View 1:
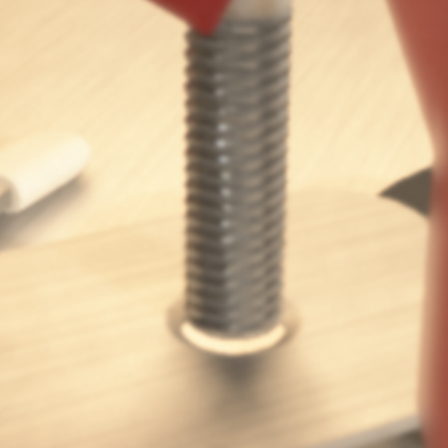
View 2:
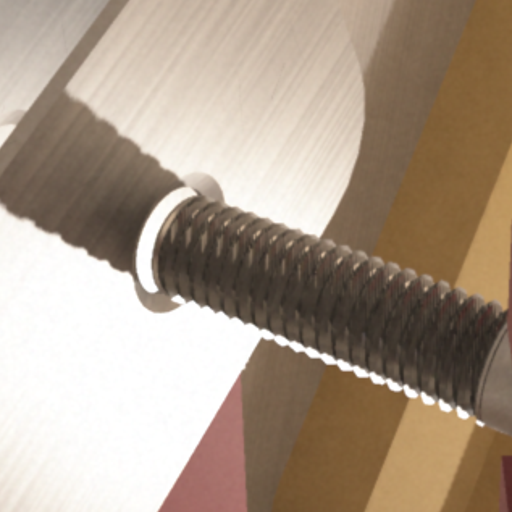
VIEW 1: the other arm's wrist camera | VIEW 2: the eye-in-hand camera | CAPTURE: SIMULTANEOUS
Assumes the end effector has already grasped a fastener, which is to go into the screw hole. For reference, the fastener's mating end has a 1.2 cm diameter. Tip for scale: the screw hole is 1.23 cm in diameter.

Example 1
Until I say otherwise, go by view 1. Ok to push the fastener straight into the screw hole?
Yes. It's lined up and straight, so guide it straight in.
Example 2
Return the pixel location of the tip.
(233, 317)
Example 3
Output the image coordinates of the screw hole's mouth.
(233, 318)
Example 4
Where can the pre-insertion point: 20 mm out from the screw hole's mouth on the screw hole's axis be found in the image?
(235, 162)
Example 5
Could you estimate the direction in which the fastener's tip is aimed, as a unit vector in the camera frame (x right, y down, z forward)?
[-0.02, 0.89, 0.46]
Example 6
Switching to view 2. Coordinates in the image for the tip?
(182, 244)
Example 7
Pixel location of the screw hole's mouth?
(181, 243)
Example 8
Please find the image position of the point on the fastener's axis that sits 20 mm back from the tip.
(339, 304)
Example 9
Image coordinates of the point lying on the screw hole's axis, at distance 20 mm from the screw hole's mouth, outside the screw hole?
(338, 303)
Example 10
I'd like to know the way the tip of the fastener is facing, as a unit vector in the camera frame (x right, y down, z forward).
[-0.87, -0.31, 0.37]
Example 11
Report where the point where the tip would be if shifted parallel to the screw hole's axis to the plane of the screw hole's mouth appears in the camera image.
(181, 244)
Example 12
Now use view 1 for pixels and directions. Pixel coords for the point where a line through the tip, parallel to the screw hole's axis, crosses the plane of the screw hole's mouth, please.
(233, 318)
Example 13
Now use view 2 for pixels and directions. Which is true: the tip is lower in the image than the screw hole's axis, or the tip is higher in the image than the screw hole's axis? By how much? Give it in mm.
0 mm
